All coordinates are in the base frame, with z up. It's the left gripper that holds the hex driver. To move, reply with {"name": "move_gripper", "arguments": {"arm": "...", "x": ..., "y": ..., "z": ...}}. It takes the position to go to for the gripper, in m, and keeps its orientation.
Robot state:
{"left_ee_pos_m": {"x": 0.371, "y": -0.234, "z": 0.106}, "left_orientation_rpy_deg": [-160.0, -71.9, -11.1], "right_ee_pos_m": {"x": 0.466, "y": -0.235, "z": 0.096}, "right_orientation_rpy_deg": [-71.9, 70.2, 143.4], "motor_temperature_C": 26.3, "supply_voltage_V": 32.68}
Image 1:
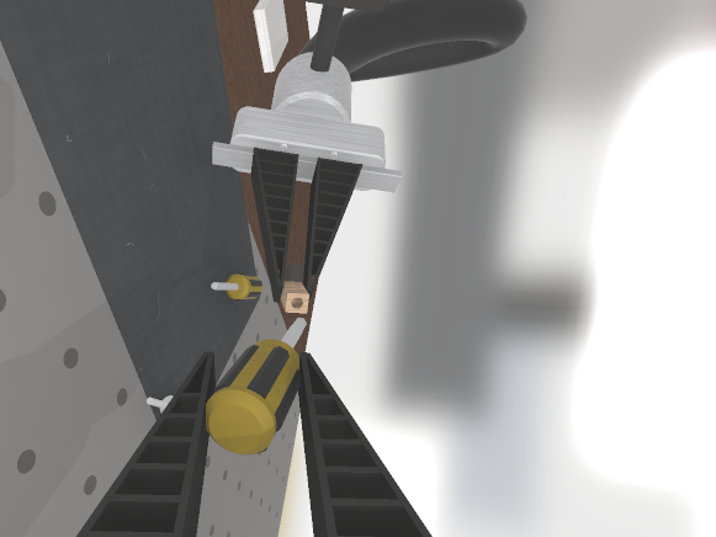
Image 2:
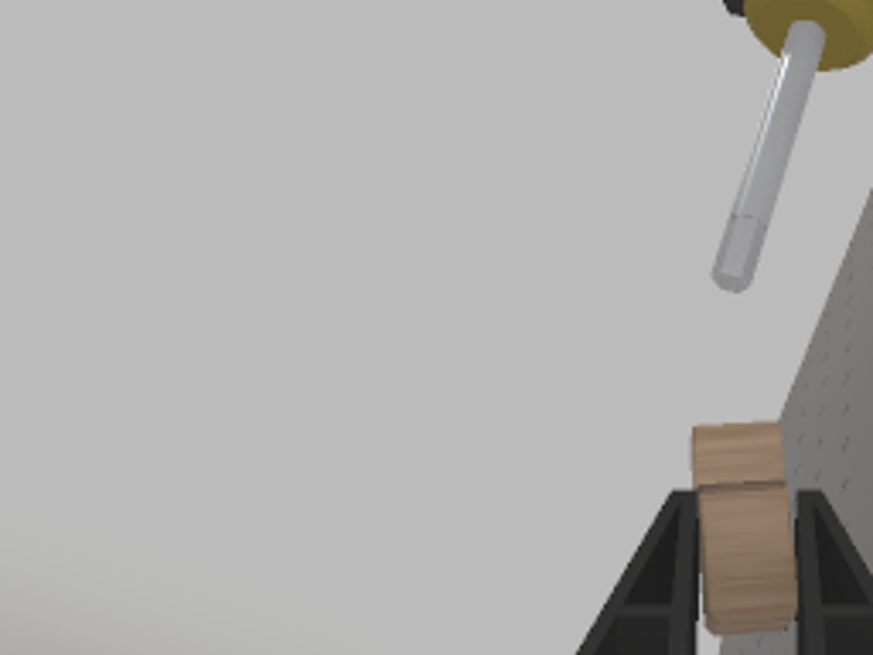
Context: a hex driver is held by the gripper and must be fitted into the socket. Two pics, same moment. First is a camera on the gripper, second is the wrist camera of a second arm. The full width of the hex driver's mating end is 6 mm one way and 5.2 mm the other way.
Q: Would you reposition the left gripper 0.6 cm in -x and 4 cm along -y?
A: {"name": "move_gripper", "arguments": {"arm": "left", "x": 0.365, "y": -0.274, "z": 0.106}}
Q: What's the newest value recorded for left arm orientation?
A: [-160.0, -71.9, -11.1]
